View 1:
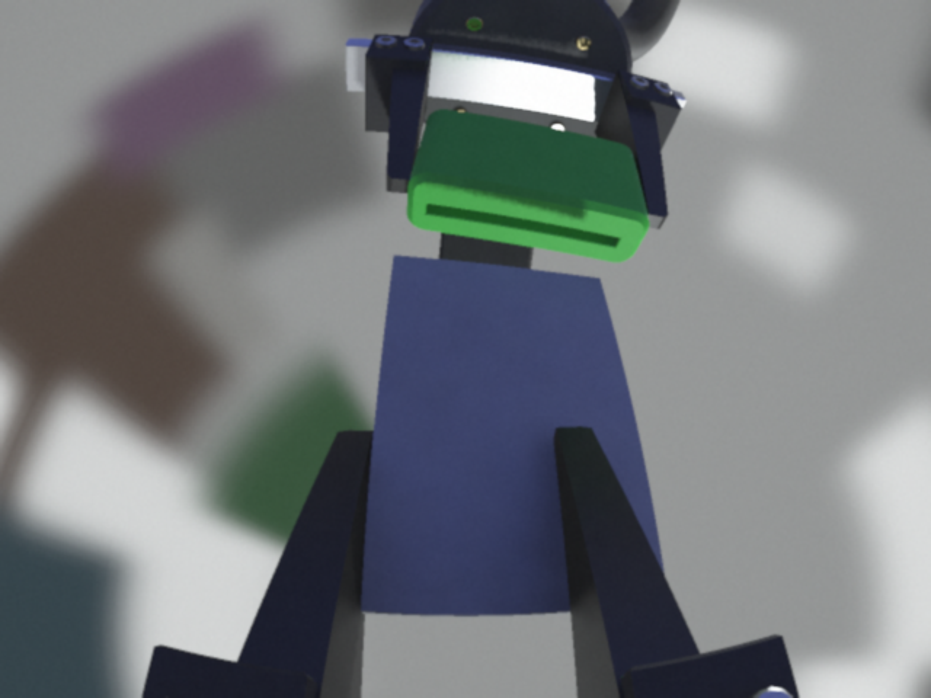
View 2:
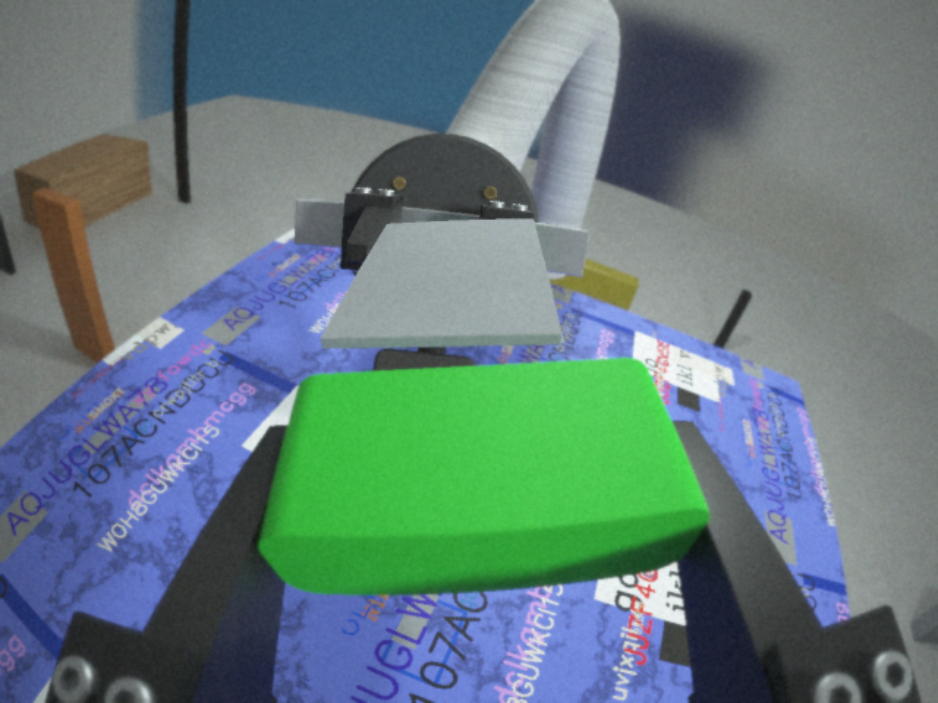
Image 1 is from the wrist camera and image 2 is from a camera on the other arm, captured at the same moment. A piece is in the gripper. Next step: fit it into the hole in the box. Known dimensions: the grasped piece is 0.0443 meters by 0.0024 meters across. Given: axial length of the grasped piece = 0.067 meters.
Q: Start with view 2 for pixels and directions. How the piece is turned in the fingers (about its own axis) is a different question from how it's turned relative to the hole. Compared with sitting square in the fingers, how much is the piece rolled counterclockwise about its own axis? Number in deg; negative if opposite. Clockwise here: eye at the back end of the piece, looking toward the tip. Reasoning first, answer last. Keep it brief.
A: Across its tip, its midline runs from (321, 344) to (561, 339)
Square in the fingers, that would run from (318, 327) to (559, 356)
So it's rolled about 9° clockwise
Answer: -9

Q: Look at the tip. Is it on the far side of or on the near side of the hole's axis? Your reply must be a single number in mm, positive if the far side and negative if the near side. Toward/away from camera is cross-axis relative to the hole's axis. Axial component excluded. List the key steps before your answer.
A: Tip at (437, 341), hole at (469, 398)
Gap along the axis ≈ 13.6 mm
Pushed straight in, it lands at (438, 395)
Its miss has a component of 4.1 px to the near side
Scale that way ≈ 4.43 px/mm
Offset = 4.1 / 4.43 = 0.9 mm
Answer: -0.9

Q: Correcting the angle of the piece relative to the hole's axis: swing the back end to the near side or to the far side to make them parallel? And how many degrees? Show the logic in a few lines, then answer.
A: Tip at (437, 341)
50 mm back along its center line: (455, 243)
If it were straight, that would be at (437, 223)
The difference has a component of 19.8 px to the far side
At about 3.34 px/mm, that's 19.8 / 3.34 = 5.9 mm
Its back end leans asin(5.9 / 50) = 7° that way, so its tip points to the near side
Answer: near side, 7°

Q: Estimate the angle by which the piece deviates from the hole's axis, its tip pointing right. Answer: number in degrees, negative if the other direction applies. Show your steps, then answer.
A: Tip at (437, 341)
50 mm back along its center line: (455, 243)
If it were straight, that would be at (437, 223)
The difference has a component of 17.3 px right
At about 3.76 px/mm, that's 17.3 / 3.76 = 4.6 mm
Its back end leans asin(4.6 / 50) = 5° that way, so its tip points left
Answer: -5

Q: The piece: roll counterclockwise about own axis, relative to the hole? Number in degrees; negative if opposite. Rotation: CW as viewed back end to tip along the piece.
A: -1

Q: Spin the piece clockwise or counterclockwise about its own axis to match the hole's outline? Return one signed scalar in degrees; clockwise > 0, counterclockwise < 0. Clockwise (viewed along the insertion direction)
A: -1
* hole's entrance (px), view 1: (525, 224)
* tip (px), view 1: (499, 269)
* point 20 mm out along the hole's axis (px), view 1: (523, 293)
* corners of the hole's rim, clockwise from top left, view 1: (426, 204), (620, 238), (615, 247), (425, 214)
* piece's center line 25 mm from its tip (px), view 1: (508, 367)
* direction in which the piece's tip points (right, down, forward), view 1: [-0.02, -0.79, 0.61]
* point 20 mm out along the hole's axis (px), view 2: (464, 323)
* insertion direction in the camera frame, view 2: [0.05, 0.64, -0.77]
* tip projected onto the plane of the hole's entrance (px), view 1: (502, 224)

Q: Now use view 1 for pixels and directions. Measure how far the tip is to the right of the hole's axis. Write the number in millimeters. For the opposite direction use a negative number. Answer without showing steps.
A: -5.1

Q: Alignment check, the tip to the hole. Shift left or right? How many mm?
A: right, 5.1 mm
